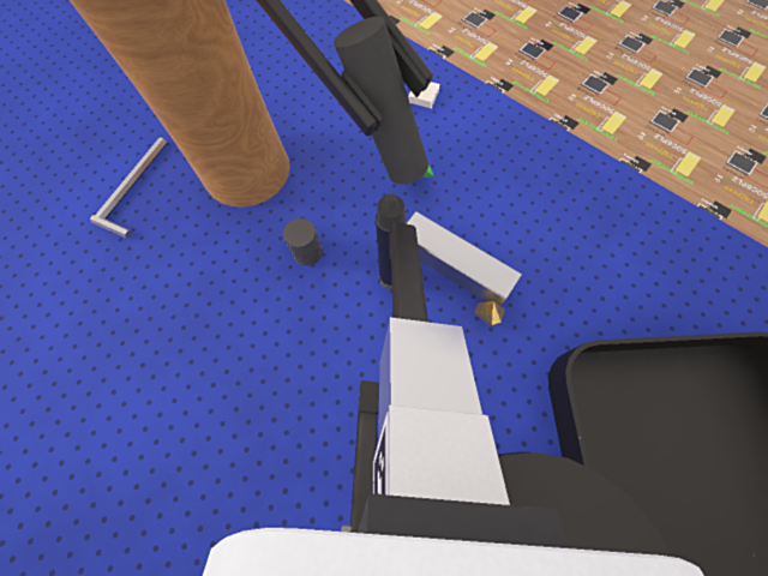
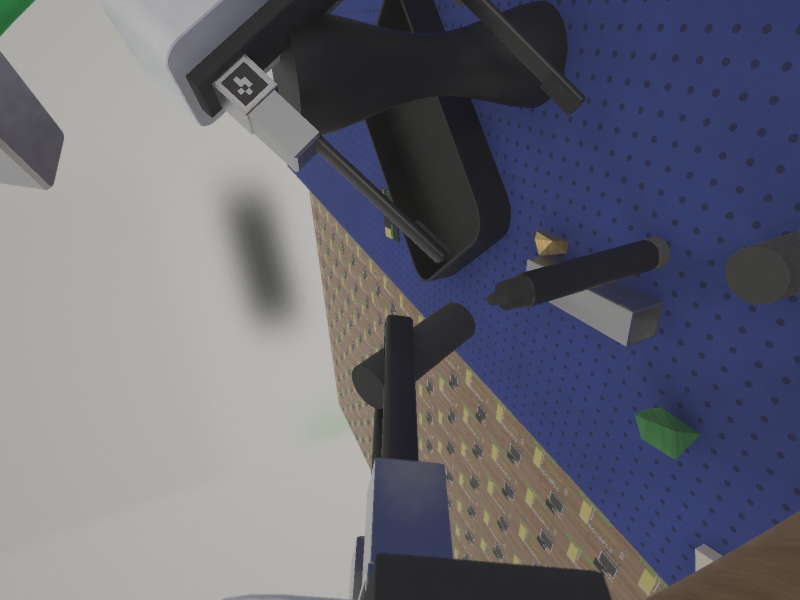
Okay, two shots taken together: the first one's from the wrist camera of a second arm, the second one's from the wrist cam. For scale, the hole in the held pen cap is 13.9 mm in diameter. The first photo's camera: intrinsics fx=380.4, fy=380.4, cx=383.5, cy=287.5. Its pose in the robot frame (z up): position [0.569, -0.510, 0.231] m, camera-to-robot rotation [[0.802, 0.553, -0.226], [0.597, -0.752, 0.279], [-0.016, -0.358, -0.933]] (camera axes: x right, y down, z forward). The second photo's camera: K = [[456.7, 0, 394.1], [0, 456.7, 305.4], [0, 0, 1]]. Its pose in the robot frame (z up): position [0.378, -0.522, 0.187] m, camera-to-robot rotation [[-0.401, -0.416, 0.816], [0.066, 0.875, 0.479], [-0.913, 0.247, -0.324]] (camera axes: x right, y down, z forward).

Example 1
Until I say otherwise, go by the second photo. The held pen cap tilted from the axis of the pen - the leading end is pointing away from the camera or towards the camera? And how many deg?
away, 20 deg
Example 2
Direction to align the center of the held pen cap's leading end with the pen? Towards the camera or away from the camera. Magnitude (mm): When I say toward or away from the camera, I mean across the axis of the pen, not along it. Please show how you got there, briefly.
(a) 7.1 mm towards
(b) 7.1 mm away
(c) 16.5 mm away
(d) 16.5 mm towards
The second photo: leading end at [458, 320], pen at [489, 300]
The first photo: leading end at [409, 170], pen at [390, 197]
Let g be the gap along the axis, d the offset away from the second photo's camera, and s the offset downward in the second photo
s ≈ 4.4 mm
In the second photo it looks 14.3 mm out along the axis: 0.86 g + 0.51 d - 0.01 s = 14.3
In the first photo it looks 7.3 mm across the axis (right is positive): 1.0 d + 0.04 s = 7.3
Solving: g = 12.5 mm, d = 7.1 mm
Answer: a
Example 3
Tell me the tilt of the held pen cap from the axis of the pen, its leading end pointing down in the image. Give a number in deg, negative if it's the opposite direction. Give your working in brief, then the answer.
Leading end at [458, 320]
50 mm back along its center line: [373, 384]
If it were straight, that would be at [341, 355]
The difference has a component of 34.5 px down in the image
At about 2.83 px/mm, that's 34.5 / 2.83 = 12.2 mm
Its back end leans asin(12.2 / 50) = 14° that way, so its leading end points up in the image
Answer: -14
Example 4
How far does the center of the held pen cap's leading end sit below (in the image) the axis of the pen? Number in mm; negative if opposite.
+4.4
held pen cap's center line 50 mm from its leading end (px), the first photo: [361, 39]
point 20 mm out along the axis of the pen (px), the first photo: [390, 166]
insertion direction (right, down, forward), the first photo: [0.02, 0.36, 0.93]
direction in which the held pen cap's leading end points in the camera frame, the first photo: [0.34, 0.57, 0.75]
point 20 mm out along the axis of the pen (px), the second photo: [446, 312]
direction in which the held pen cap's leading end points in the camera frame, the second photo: [0.66, -0.41, 0.63]
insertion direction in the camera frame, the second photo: [0.91, -0.25, 0.32]
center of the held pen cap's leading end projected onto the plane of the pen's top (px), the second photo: [484, 313]
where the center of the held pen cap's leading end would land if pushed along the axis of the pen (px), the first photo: [407, 189]
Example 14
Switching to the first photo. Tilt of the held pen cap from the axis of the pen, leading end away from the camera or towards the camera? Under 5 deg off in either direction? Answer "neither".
towards
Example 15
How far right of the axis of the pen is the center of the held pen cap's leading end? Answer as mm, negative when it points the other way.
+7.1
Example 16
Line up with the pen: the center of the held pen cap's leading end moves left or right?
left
